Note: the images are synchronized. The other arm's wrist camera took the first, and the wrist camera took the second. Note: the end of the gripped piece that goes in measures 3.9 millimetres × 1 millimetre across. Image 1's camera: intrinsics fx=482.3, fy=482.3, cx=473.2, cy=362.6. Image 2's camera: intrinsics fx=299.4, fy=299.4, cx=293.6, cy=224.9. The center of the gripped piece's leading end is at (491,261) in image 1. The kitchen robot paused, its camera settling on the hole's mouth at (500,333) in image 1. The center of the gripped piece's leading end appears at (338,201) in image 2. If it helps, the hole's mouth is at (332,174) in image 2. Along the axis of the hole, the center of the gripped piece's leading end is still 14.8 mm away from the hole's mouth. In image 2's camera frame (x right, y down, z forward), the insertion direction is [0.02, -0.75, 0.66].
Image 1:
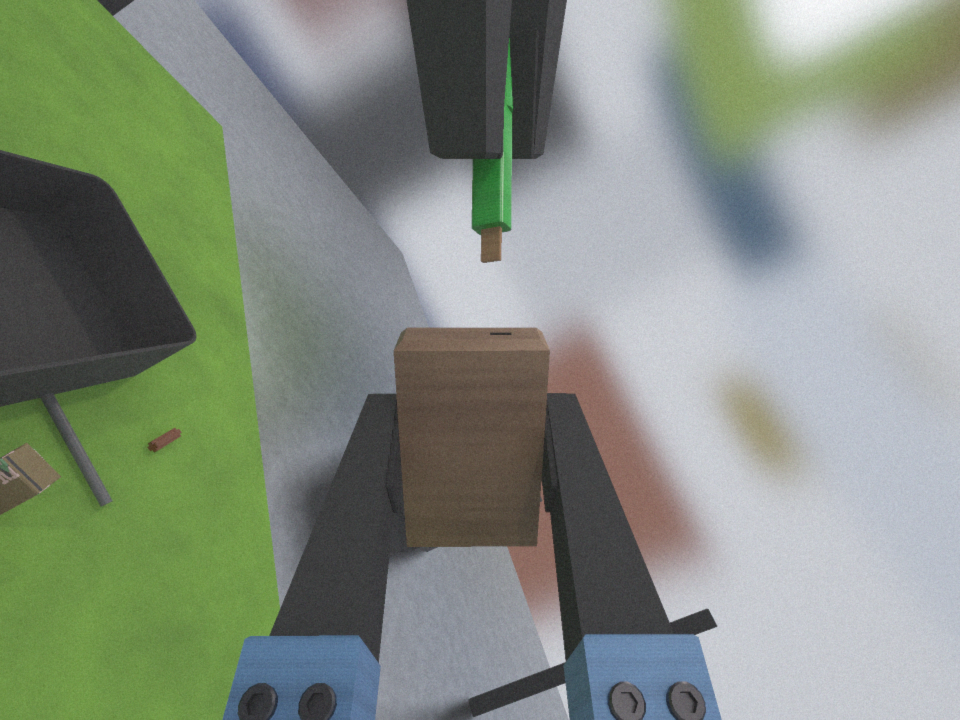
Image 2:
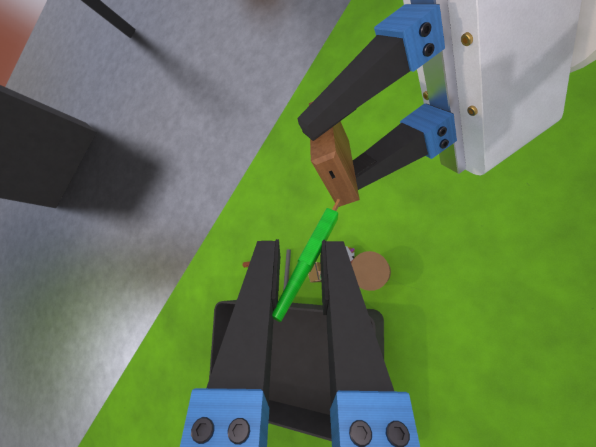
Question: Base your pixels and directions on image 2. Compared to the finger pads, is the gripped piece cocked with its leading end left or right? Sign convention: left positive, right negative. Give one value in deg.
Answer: -27

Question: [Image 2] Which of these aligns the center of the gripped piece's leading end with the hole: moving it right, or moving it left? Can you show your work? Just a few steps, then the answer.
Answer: Leading end at (338,201), hole at (332,174)
Gap along the axis ≈ 14.8 mm
Pushed straight in, it lands at (335,177)
Its miss has a component of 3.4 px right
Scale that way ≈ 2.38 px/mm
Offset = 3.4 / 2.38 = 1.4 mm
Answer: Left

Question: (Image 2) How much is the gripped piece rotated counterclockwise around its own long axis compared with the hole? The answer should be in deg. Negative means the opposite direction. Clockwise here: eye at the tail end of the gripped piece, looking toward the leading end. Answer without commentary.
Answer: -27

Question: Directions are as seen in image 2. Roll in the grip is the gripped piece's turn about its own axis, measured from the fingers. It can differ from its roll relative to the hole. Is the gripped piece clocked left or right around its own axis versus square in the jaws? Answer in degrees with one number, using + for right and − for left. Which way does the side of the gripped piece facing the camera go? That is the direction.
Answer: -3

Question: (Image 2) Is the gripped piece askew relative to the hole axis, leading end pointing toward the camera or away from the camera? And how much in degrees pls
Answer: Toward, 8 degrees

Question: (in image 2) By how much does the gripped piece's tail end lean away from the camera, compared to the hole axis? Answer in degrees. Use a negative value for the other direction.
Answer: 8

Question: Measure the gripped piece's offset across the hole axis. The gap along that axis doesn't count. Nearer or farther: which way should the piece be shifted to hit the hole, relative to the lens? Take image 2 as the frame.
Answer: Nearer

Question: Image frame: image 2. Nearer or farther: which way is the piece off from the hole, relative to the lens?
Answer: Farther
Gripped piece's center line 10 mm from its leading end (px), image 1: (491,210)
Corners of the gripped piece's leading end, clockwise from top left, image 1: (480,261), (499,259), (501,260), (482,263)
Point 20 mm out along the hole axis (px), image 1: (503,232)
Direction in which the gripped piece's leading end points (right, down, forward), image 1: [-0.02, 0.99, -0.12]
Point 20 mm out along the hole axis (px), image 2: (335,208)
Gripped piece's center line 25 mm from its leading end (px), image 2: (310,254)
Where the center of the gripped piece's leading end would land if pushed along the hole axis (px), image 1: (490,335)

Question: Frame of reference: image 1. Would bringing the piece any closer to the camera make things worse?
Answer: Yes

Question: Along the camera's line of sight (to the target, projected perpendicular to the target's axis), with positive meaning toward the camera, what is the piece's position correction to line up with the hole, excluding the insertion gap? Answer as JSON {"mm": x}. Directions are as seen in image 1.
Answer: {"mm": -1.0}
